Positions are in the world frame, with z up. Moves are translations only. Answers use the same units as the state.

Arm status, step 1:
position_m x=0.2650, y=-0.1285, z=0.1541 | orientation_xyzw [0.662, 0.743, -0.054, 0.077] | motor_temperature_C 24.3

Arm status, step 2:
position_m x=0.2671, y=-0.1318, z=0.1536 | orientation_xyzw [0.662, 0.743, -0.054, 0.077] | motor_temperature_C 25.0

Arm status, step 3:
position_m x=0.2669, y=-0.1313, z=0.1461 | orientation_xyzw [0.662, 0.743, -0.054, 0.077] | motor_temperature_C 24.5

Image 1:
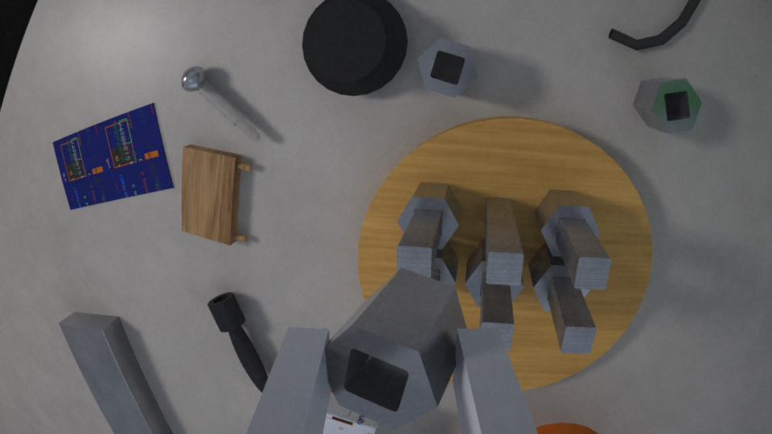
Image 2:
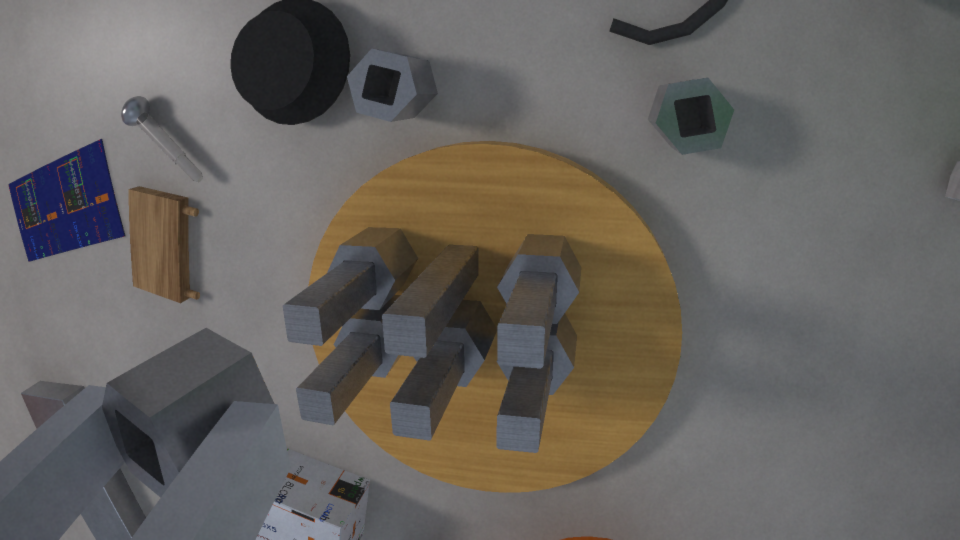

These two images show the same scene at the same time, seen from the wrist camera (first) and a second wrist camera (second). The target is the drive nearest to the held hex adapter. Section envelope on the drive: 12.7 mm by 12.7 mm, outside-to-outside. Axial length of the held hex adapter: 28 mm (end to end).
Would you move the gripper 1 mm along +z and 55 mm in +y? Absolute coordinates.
x=0.2669, y=-0.0763, z=0.1471
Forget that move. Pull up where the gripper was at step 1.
x=0.2650, y=-0.1285, z=0.1541
